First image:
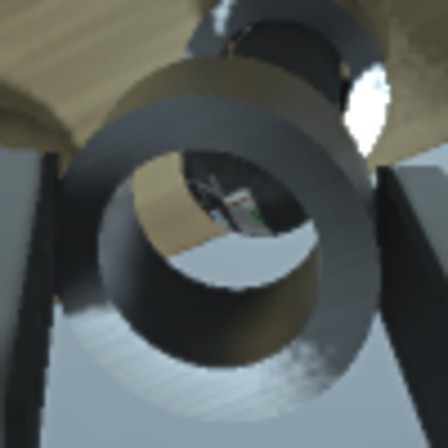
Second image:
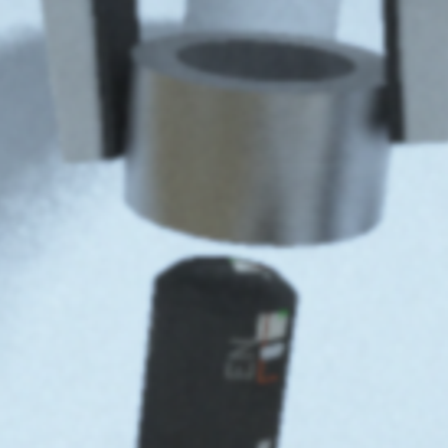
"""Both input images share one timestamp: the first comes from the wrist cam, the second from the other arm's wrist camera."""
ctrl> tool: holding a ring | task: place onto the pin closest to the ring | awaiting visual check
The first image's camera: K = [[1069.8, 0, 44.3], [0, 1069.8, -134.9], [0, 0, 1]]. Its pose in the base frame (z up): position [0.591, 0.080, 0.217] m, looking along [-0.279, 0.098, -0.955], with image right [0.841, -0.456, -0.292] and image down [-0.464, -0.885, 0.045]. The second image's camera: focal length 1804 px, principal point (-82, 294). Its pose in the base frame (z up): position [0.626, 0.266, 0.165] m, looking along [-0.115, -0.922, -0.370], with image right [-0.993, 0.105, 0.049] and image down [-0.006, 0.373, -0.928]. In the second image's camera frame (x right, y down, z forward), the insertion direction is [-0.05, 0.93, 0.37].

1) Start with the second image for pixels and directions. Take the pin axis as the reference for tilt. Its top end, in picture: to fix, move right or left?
right
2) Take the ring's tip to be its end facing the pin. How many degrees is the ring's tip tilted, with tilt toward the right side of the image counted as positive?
2°
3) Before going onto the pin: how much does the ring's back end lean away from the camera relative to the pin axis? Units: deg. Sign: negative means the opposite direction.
0
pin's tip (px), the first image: (253, 168)
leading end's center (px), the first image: (226, 194)
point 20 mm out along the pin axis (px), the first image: (233, 225)
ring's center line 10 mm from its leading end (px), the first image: (217, 225)
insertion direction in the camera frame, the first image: [0.29, -0.04, 0.96]
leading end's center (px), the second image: (251, 205)
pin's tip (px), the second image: (227, 274)
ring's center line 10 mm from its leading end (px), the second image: (258, 132)
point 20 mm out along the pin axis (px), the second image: (244, 131)
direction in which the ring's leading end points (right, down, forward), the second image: [-0.02, 0.93, 0.36]
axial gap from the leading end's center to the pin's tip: 1.0 cm
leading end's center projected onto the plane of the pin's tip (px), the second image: (242, 277)
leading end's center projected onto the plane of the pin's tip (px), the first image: (236, 167)
